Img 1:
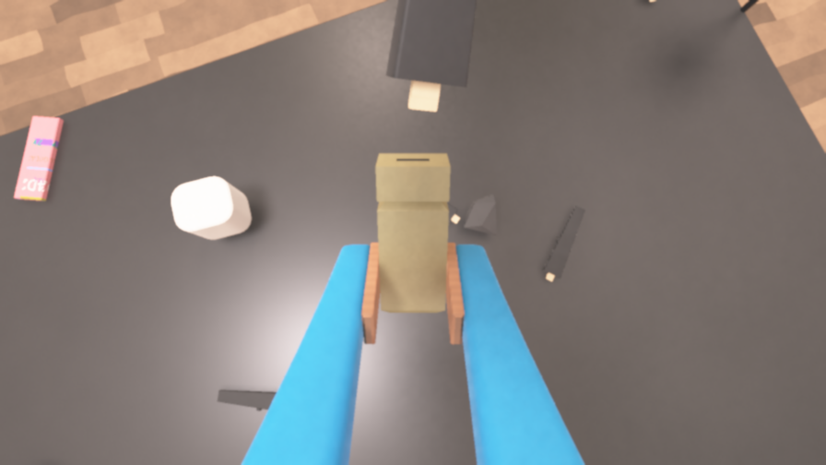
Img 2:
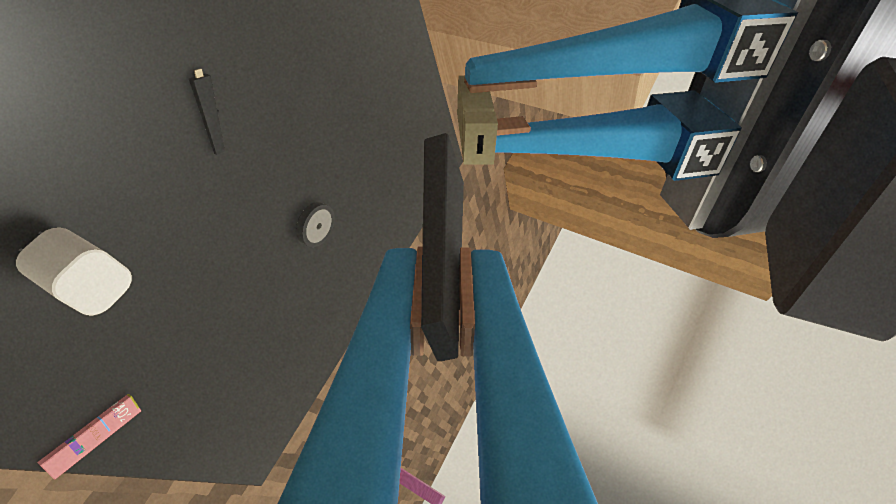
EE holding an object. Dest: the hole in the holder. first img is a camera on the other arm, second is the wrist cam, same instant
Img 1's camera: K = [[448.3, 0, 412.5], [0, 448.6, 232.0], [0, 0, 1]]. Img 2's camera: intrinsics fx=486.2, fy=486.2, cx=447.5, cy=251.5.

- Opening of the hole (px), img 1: (412, 159)
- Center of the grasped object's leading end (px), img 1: (422, 109)
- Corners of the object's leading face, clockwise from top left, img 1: (407, 107), (434, 110), (436, 111), (409, 108)
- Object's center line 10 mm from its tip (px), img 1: (430, 48)
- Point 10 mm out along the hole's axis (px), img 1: (412, 96)
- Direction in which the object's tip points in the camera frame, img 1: [-0.14, 0.92, 0.36]
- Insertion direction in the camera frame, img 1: [0.00, 0.91, 0.41]
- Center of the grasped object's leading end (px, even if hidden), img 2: (444, 153)
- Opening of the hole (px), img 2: (480, 144)
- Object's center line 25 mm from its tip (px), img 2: (443, 208)
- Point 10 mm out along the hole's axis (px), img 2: (484, 167)
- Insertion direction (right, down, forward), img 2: [-0.05, -0.69, 0.72]
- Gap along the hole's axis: 6.5 mm
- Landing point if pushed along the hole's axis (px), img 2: (443, 139)
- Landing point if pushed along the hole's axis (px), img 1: (422, 146)
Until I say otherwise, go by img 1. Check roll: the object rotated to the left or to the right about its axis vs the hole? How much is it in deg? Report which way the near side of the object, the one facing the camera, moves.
18 degrees right
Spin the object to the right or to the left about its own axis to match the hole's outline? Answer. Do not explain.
Left
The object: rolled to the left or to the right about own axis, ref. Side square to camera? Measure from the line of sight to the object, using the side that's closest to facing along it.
Right
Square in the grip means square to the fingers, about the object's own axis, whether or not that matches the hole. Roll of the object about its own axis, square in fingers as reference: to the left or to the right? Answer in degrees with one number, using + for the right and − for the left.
18
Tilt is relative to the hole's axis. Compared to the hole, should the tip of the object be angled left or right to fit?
Right.
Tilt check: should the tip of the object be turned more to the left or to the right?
right
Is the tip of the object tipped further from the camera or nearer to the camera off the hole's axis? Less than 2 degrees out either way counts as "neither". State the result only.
Nearer
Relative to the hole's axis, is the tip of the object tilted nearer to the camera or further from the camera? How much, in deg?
3 degrees nearer
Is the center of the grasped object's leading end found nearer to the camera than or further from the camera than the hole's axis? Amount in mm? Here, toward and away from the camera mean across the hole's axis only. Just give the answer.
9.1 mm further
